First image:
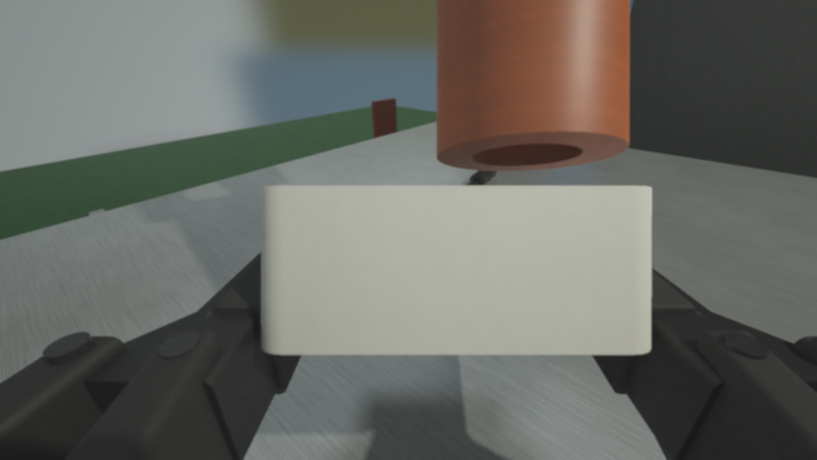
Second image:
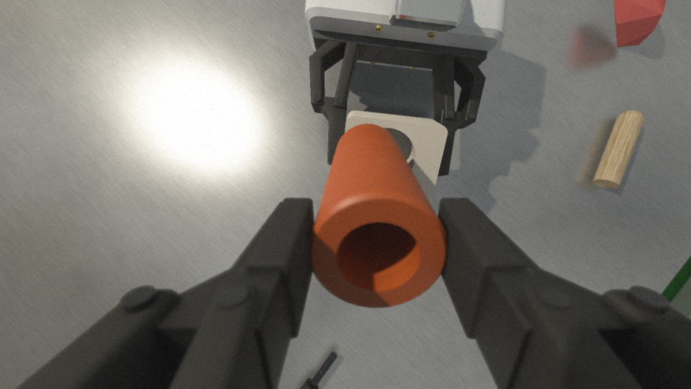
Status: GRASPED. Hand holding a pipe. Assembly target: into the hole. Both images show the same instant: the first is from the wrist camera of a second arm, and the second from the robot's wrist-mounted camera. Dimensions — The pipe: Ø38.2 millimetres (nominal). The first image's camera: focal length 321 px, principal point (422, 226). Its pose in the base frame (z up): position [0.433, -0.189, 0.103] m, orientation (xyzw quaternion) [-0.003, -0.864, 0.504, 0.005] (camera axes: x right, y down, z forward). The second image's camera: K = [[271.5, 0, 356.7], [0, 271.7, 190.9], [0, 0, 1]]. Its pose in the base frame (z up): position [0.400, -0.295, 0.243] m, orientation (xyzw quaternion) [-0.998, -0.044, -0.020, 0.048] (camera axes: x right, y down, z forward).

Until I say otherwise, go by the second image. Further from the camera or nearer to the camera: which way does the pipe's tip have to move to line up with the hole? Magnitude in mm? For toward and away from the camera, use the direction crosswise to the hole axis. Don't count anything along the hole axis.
7 mm further
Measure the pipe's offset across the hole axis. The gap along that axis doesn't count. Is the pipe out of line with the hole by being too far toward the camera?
Yes
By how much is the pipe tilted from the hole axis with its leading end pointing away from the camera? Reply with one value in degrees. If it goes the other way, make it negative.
0.0
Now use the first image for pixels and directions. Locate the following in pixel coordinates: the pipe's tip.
(524, 156)
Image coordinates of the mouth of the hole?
(465, 198)
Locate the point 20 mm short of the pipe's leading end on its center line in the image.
(524, 64)
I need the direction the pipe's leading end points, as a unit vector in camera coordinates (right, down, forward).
[0.00, 1.00, 0.01]
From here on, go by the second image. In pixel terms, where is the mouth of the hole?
(385, 158)
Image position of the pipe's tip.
(367, 155)
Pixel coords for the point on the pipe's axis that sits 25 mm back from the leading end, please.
(368, 168)
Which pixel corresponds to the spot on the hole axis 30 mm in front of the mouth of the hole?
(390, 174)
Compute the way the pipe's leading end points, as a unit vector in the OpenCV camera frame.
[0.00, -0.40, 0.92]
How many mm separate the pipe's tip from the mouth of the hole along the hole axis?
9 mm
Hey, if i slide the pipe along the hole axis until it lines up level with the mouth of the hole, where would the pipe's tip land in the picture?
(366, 151)
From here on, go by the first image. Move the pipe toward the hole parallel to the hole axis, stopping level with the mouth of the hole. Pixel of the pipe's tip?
(524, 197)
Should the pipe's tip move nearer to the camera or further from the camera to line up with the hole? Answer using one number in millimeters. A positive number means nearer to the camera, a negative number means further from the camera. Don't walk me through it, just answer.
0
